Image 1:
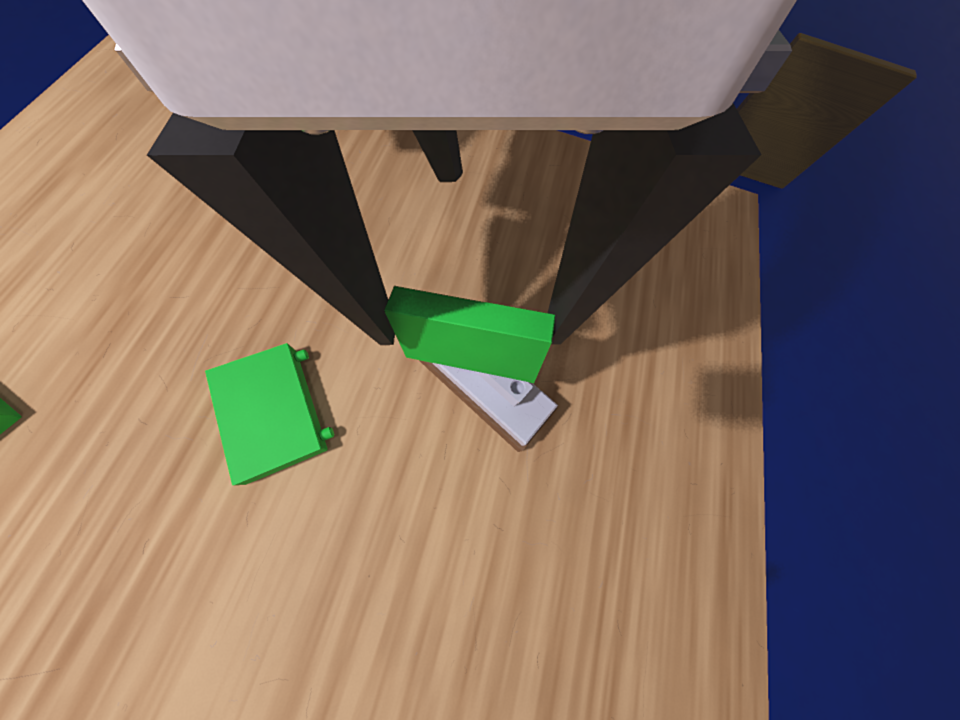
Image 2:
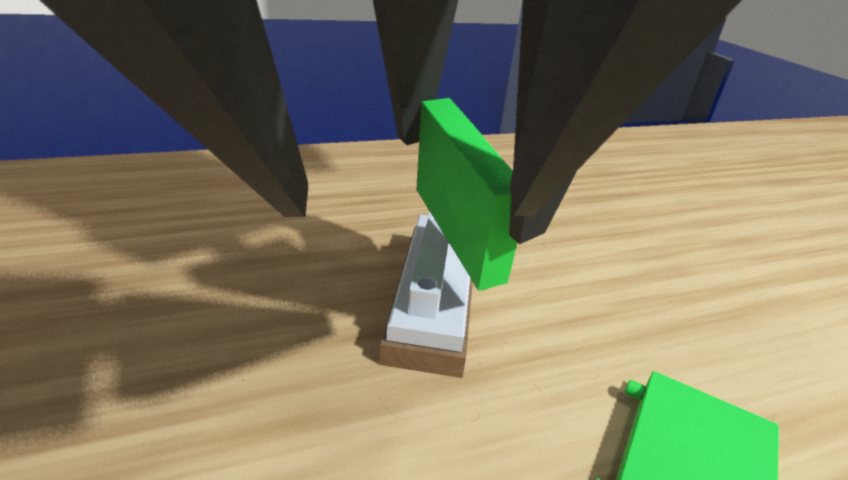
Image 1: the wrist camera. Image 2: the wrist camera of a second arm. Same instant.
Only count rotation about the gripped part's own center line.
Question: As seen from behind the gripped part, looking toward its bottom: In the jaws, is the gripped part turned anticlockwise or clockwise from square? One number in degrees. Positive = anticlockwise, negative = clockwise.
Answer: -13

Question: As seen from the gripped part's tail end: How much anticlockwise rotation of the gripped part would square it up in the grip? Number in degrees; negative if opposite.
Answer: 13

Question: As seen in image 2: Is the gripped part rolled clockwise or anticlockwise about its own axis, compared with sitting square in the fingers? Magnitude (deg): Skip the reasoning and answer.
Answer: clockwise, 13°

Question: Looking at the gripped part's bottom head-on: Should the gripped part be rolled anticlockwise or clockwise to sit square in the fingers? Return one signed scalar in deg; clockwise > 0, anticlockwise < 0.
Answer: 13
